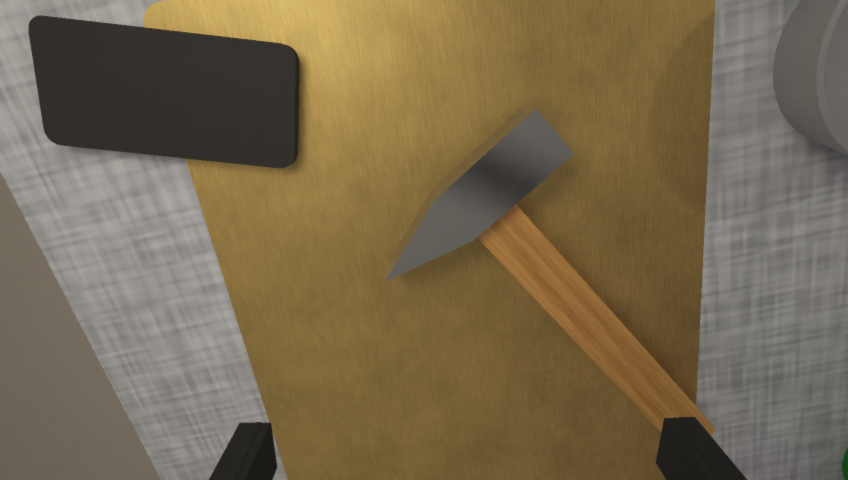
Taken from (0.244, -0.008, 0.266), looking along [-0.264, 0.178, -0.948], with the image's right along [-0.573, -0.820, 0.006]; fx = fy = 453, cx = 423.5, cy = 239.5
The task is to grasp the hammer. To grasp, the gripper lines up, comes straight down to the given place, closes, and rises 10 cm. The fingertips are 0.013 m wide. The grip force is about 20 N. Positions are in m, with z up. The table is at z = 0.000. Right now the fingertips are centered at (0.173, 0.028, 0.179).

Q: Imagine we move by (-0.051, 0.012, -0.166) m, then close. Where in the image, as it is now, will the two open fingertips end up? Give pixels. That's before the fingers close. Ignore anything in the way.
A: (397, 307) and (544, 305)

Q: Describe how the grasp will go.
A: A finger hits the hammer on the way in.
